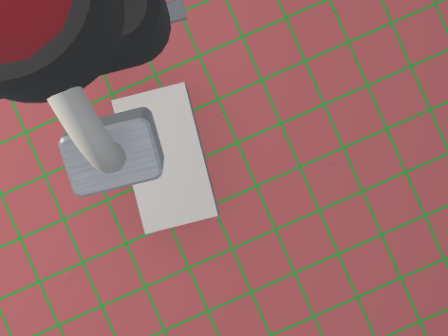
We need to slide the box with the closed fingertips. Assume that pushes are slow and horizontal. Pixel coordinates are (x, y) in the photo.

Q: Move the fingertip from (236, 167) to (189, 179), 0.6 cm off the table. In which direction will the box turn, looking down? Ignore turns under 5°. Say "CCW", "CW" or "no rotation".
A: CW
